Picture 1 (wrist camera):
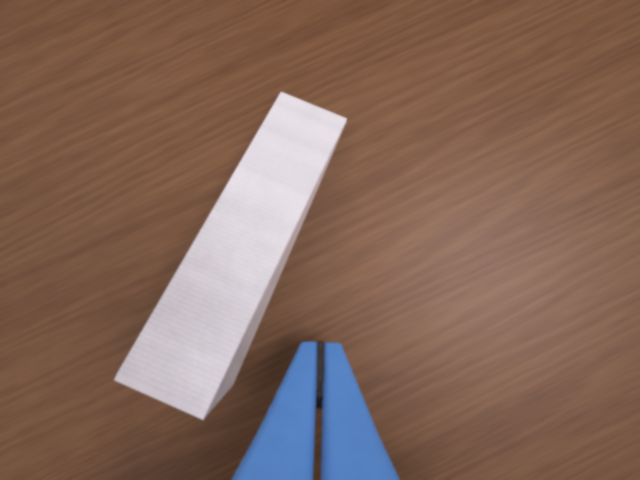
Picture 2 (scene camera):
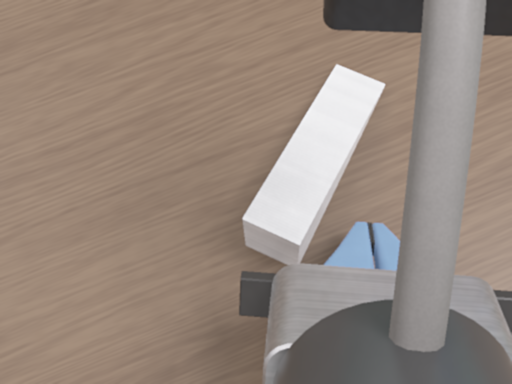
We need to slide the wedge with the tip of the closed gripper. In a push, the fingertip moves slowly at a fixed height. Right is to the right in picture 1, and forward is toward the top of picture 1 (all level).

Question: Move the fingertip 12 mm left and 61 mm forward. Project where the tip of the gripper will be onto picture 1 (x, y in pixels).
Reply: (281, 150)

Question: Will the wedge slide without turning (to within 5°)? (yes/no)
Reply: no

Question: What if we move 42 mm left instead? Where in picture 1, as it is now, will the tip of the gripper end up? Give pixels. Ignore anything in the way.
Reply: (182, 347)

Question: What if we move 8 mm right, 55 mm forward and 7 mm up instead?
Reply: (348, 165)

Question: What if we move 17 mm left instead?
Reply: (266, 347)
